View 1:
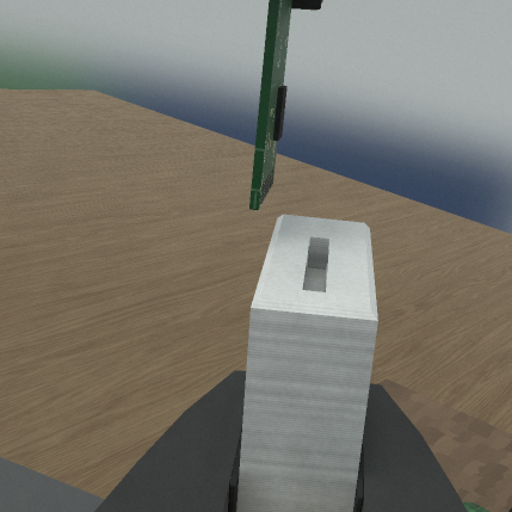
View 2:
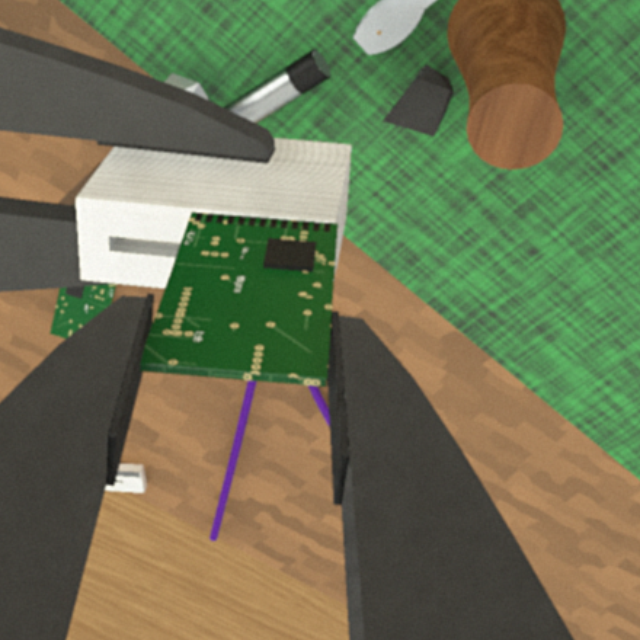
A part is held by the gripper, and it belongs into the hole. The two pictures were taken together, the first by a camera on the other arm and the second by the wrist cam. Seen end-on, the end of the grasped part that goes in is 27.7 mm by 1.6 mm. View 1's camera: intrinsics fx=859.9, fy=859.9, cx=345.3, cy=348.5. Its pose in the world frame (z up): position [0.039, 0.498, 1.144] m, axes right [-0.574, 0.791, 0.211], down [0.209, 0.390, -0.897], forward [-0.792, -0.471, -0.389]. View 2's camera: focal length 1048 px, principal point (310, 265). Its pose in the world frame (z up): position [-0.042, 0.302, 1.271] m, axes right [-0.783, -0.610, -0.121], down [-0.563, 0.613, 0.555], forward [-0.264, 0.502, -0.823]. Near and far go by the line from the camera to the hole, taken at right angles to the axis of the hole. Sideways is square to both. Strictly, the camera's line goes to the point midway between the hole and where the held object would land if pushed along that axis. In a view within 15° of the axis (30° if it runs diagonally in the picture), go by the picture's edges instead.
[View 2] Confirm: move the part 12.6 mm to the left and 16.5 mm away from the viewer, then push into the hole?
Not yet. Tilt the part's back end 3.5° to the left, pivoting on its tip. Then make that move, and slide it straight in.
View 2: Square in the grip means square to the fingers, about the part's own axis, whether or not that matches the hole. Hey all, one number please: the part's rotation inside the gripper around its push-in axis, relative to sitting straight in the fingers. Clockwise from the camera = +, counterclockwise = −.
-3.1°
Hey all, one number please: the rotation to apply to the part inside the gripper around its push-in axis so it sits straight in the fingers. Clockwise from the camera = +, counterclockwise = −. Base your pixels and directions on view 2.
3.1°
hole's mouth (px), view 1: (317, 261)
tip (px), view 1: (262, 195)
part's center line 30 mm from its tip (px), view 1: (279, 22)
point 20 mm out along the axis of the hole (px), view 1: (329, 142)
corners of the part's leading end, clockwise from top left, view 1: (265, 183), (273, 184), (258, 210), (249, 209)
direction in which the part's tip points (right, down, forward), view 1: [-0.13, 0.93, 0.34]
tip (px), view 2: (264, 220)
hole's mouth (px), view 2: (181, 250)
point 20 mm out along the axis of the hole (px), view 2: (157, 300)
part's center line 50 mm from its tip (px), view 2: (232, 375)
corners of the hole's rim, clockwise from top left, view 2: (108, 235), (254, 249), (254, 265), (109, 251)
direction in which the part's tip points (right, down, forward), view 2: [0.06, -0.49, 0.87]
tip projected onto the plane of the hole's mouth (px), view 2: (269, 207)
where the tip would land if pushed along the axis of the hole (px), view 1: (259, 227)
